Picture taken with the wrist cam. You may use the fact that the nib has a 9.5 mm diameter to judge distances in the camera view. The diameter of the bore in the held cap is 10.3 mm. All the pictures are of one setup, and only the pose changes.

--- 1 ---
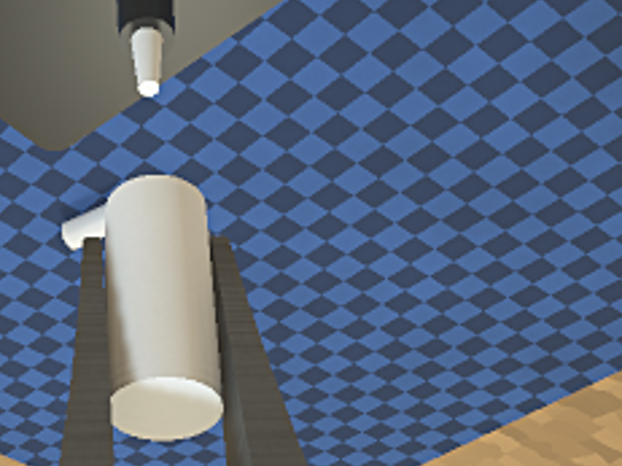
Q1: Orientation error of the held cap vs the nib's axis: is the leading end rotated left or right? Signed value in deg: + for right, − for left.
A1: 0.0
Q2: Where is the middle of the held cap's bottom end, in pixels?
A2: (155, 208)

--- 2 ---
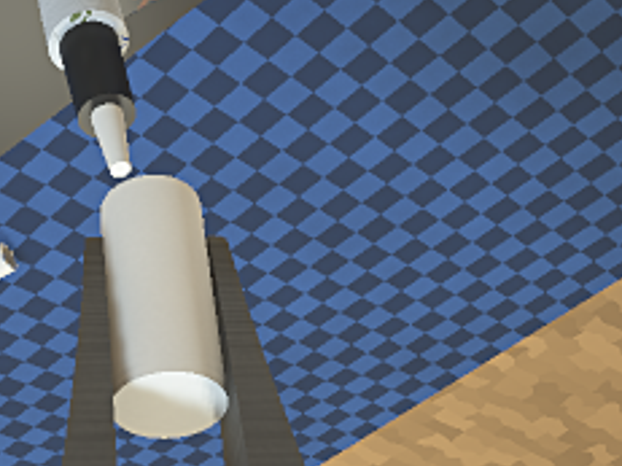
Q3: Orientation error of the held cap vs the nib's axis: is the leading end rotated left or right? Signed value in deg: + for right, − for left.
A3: 7.1
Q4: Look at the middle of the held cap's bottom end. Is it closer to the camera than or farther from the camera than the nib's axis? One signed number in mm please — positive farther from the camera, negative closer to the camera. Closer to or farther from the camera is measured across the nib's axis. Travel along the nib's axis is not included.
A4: -1.4
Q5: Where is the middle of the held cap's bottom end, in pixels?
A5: (150, 209)

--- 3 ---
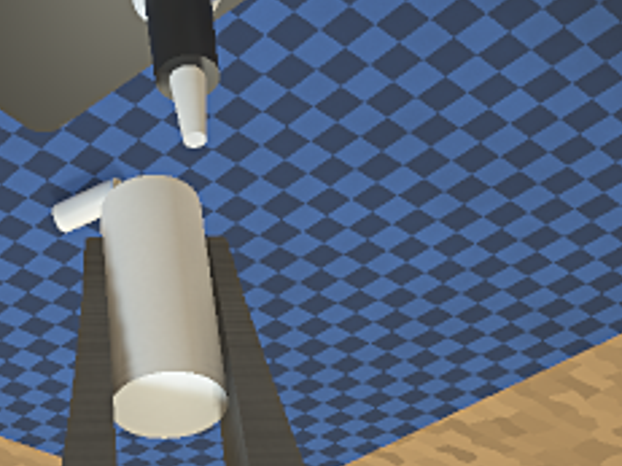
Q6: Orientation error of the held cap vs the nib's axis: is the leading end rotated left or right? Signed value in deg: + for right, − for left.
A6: -0.6
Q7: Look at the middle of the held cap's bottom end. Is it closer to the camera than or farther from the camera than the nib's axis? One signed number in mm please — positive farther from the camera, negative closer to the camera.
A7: 8.3
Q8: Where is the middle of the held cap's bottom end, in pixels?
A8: (150, 209)

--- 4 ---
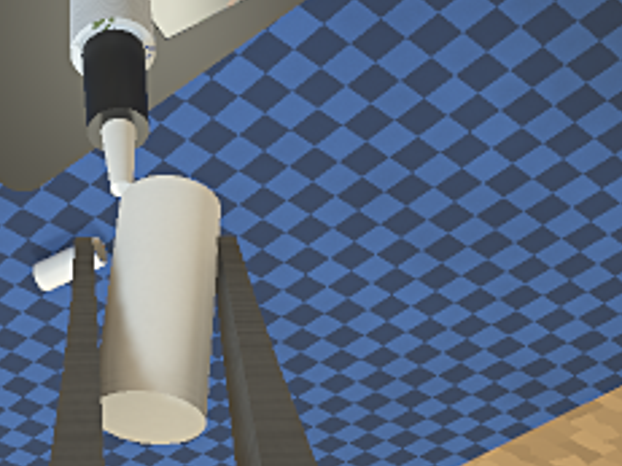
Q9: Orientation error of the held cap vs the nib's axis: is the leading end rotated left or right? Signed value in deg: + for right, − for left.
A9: 9.4
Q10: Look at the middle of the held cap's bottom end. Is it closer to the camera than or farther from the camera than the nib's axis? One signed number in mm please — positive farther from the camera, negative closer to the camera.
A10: 1.2
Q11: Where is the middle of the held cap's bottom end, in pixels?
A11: (170, 205)

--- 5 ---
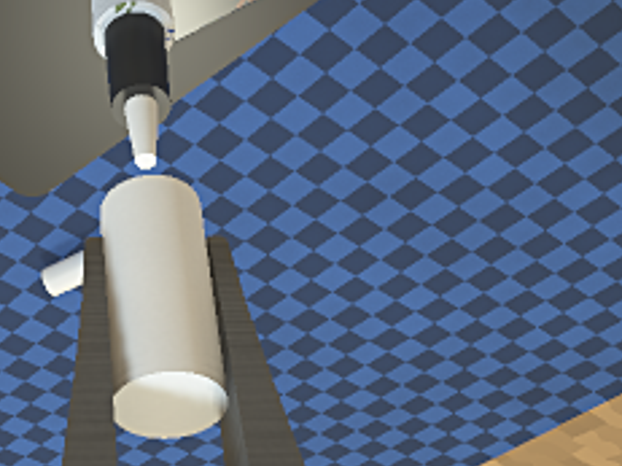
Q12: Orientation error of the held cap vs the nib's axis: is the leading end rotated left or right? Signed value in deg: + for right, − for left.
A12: 0.0
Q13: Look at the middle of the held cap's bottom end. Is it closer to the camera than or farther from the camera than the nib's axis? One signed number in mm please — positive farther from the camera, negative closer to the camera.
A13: 0.0
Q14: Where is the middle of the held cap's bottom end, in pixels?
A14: (150, 209)

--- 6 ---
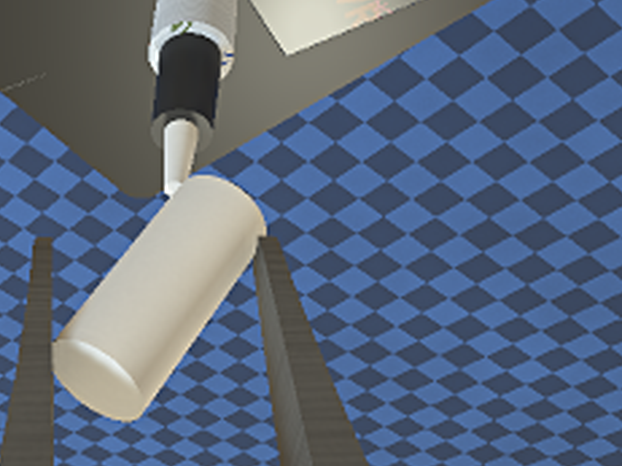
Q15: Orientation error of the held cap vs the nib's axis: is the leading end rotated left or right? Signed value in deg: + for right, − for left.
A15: 25.0
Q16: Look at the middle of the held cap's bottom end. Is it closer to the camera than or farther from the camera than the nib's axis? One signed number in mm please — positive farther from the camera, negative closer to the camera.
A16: 0.5
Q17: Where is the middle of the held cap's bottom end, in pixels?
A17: (221, 213)

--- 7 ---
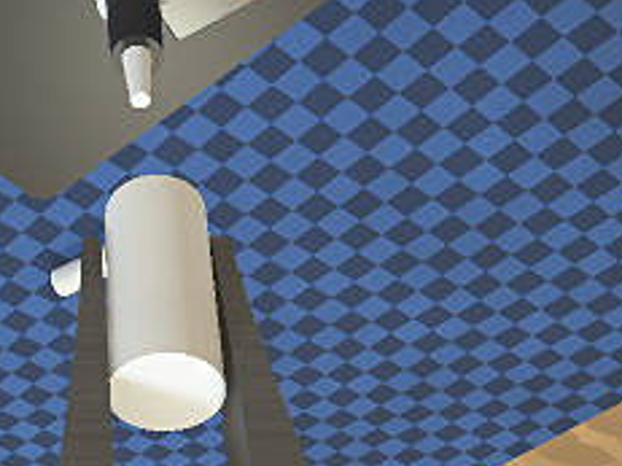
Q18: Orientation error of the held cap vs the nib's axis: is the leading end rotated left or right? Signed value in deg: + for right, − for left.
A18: 1.0
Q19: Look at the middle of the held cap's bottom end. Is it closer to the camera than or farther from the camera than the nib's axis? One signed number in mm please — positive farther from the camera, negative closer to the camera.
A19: -4.8
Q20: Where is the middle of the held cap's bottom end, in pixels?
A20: (155, 212)

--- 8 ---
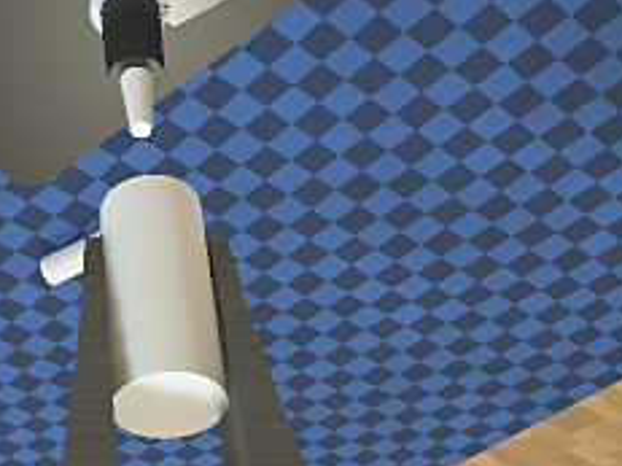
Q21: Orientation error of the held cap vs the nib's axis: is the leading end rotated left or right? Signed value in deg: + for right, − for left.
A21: 0.1
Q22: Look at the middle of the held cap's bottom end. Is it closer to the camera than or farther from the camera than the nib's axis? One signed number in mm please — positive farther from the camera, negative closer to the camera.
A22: 0.2
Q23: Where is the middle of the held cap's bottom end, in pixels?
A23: (150, 209)
